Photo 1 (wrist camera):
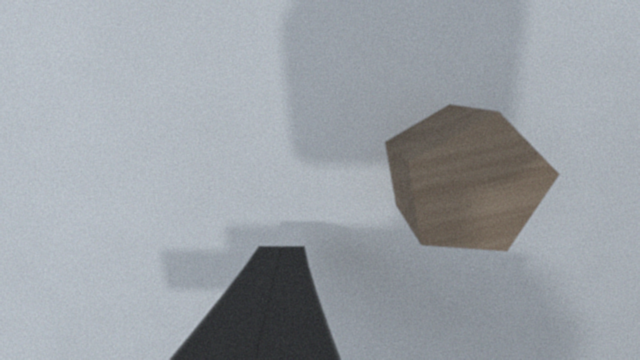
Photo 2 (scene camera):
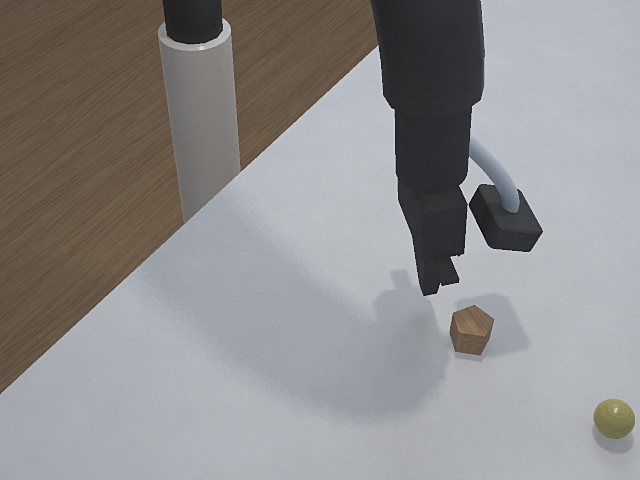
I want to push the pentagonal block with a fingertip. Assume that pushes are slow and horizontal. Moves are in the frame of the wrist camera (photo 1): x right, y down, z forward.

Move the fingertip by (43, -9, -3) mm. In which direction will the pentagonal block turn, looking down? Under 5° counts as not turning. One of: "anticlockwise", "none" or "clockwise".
anticlockwise

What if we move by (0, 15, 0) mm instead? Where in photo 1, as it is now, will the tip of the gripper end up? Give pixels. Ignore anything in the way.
(283, 313)

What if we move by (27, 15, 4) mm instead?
(376, 310)

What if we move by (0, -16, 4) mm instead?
(284, 204)

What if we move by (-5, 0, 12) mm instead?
(272, 252)
